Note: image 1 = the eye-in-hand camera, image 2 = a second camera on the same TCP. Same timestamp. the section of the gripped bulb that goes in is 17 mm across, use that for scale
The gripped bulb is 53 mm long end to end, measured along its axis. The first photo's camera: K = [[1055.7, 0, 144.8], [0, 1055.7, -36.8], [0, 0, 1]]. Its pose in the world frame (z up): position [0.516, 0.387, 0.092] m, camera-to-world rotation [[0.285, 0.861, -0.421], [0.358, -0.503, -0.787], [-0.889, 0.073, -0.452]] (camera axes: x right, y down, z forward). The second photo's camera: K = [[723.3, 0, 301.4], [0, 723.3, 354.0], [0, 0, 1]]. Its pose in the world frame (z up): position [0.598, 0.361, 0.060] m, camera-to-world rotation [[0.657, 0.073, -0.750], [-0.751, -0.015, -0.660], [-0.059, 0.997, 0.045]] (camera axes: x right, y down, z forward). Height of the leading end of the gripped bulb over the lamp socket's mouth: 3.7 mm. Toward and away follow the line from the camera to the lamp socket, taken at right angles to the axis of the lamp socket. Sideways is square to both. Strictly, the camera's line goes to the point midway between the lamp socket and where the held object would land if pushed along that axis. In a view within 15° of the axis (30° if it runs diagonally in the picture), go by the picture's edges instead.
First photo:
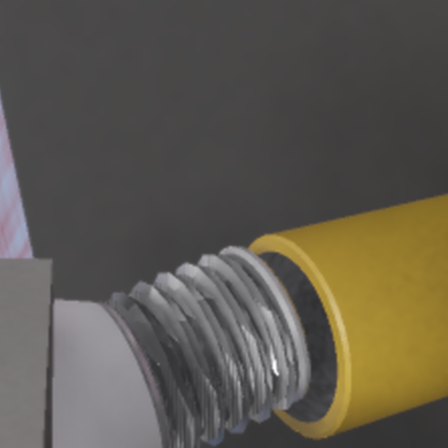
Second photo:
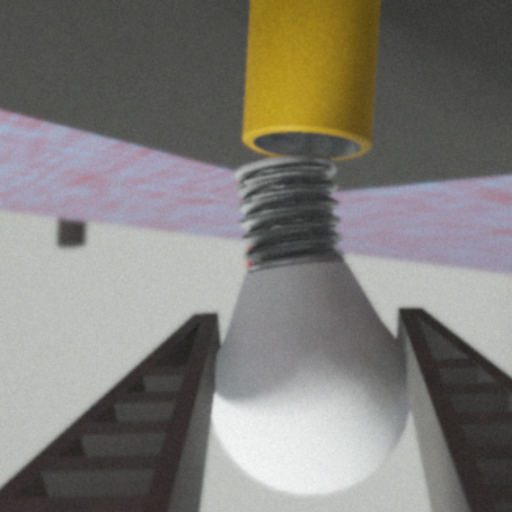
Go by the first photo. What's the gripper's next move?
Tilt the gripped bulb's tail end 8.2 degrees up in the image and 6.0 degrees closer to the camera, pivoting on its leading end. Move the gripped bulb 2 mm down in the image and 3 mm farther from the camera. Then slide it straight in.
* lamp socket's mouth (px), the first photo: (286, 335)
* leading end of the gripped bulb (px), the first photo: (266, 320)
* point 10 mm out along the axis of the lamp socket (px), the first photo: (205, 358)
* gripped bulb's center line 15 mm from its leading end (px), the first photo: (138, 379)
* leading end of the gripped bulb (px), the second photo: (284, 166)
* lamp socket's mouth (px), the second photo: (306, 146)
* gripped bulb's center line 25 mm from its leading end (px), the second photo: (301, 319)
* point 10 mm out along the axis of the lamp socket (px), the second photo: (303, 207)
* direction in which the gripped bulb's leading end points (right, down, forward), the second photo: [-0.12, -0.99, -0.02]
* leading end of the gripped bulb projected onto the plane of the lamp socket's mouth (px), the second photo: (285, 143)
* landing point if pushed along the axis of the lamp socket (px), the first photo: (295, 312)
